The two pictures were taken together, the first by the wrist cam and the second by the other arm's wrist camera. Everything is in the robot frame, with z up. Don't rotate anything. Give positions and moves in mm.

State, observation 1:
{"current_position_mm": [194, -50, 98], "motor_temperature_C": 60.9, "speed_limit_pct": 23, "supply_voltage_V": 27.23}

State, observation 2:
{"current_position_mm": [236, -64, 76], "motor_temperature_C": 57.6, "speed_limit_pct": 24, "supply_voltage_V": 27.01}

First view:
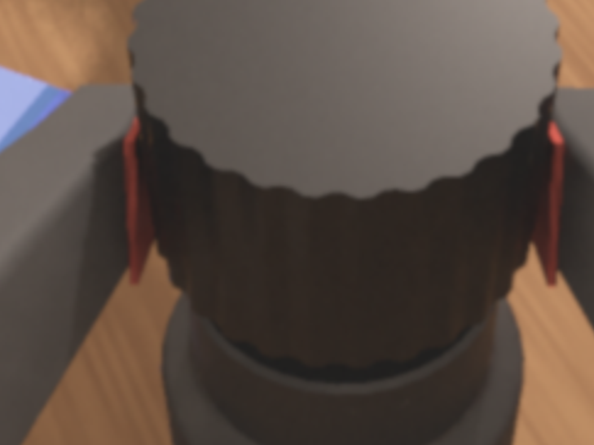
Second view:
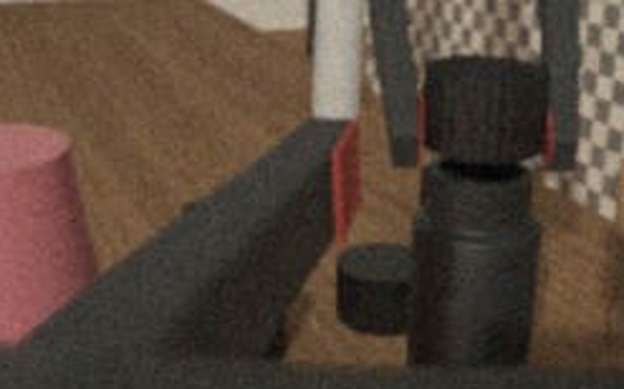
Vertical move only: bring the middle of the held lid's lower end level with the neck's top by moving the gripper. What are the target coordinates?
[236, -64, 67]
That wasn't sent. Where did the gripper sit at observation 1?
[194, -50, 98]
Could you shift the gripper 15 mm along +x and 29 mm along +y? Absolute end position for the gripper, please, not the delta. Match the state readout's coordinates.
[251, -35, 76]
